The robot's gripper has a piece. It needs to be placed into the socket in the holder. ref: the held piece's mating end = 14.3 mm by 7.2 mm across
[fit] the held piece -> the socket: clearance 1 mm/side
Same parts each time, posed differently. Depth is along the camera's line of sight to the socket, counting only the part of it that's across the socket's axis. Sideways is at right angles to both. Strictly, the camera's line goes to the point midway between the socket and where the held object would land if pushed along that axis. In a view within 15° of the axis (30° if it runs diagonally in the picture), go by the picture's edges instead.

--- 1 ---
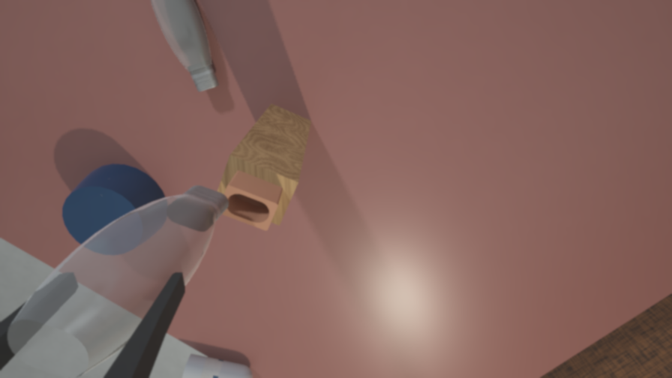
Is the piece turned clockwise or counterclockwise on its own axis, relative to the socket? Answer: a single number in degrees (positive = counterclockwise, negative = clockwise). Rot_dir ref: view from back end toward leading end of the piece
4
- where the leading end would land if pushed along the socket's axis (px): x=214, y=191
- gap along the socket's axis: 0.0058 m

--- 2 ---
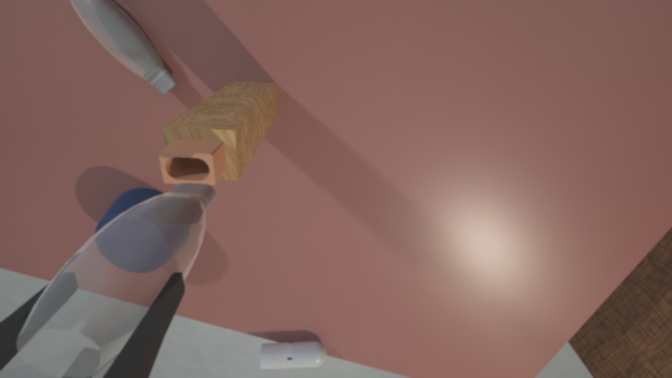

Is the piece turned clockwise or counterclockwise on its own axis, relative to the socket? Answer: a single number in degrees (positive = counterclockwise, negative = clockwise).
0
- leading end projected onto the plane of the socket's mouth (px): x=206, y=178
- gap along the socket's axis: 0.0114 m

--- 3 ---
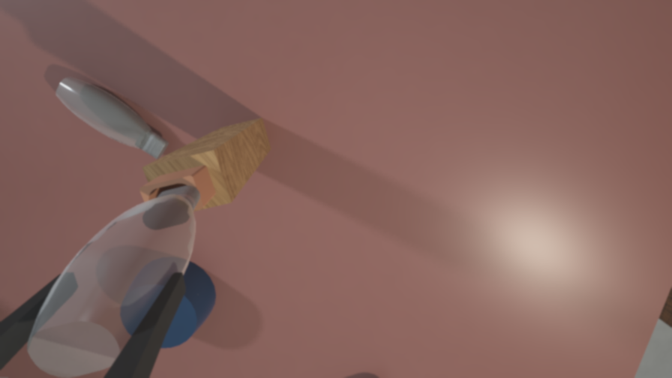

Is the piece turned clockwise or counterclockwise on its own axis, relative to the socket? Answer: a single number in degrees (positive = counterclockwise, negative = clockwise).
-1

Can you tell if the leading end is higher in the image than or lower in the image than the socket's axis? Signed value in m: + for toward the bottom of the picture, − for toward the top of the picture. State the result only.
-0.0008
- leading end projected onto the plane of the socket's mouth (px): x=181, y=195
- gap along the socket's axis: 0.0012 m

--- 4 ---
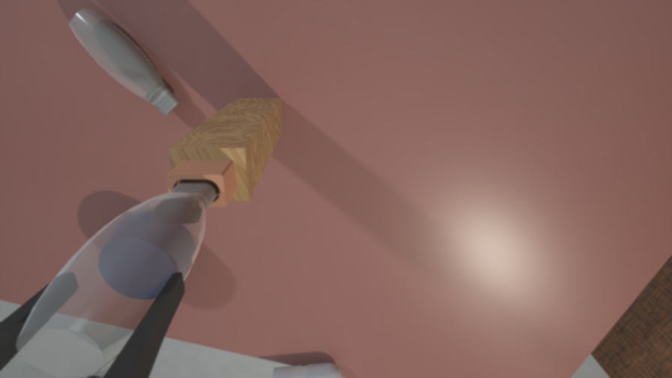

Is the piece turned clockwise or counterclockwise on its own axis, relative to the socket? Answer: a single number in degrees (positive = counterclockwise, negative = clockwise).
0

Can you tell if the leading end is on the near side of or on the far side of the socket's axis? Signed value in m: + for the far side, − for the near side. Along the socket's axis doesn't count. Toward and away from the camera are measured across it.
0.0000
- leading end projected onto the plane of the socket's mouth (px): x=196, y=191
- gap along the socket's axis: 0.0009 m

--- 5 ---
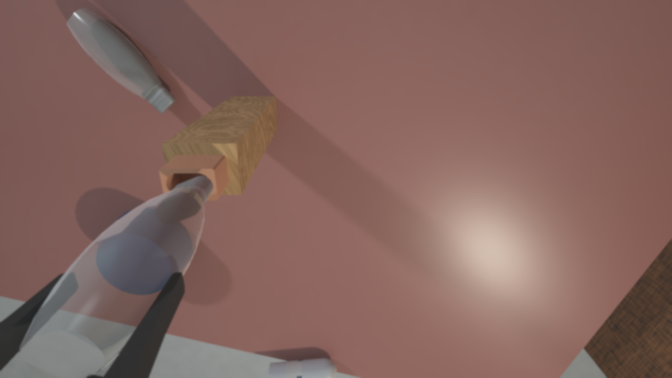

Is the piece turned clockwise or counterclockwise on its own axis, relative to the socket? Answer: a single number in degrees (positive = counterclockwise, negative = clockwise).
23

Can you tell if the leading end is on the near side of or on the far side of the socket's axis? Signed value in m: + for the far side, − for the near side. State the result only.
-0.0036
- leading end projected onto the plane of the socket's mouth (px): x=199, y=182
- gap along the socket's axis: 0.0056 m
